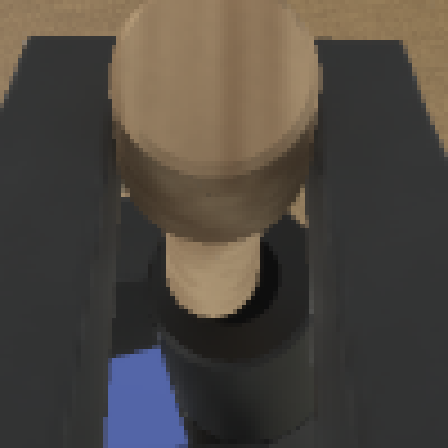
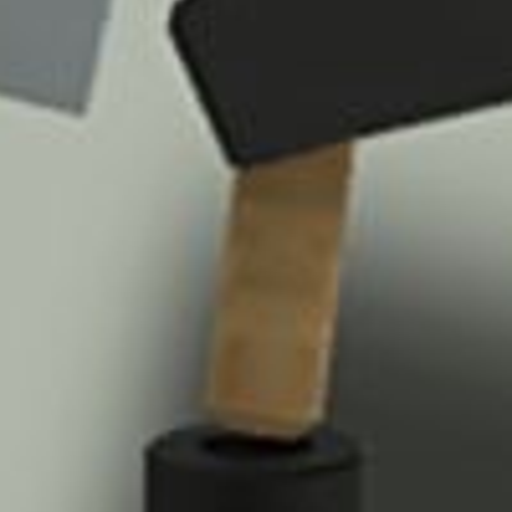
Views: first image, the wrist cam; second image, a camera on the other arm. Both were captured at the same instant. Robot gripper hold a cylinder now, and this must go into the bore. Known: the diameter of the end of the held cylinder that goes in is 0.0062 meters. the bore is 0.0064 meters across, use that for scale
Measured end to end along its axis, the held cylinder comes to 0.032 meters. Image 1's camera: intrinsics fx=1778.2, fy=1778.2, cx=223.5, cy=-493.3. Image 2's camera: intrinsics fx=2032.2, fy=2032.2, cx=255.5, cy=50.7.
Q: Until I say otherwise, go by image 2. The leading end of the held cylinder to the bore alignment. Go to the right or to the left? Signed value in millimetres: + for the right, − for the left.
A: -0.2
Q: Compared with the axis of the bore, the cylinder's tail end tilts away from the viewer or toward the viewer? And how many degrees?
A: Away, 6.8°
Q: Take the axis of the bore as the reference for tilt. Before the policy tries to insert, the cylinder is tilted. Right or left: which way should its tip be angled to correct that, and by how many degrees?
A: Right, 7.3 degrees
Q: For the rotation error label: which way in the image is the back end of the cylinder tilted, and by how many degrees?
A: Right, 7.3°
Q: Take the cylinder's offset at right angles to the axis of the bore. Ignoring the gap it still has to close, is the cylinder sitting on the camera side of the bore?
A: Yes
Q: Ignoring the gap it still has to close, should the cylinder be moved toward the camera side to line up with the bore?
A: No
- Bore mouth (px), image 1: (233, 277)
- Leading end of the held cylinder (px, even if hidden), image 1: (212, 274)
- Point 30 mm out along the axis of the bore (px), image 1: (178, 27)
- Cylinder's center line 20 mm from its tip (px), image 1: (213, 156)
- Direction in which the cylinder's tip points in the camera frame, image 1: [-0.01, 0.67, 0.75]
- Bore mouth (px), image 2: (255, 444)
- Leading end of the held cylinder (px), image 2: (260, 430)
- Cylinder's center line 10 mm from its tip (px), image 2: (284, 240)
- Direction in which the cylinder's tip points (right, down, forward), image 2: [-0.13, 0.99, -0.07]
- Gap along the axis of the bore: 1.1 mm
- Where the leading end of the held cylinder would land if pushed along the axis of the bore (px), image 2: (260, 450)
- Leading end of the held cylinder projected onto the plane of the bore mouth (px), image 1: (214, 281)
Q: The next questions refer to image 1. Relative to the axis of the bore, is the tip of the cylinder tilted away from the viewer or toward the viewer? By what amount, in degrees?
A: Away, 8.7°
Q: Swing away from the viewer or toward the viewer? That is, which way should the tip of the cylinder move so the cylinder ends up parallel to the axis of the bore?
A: Toward
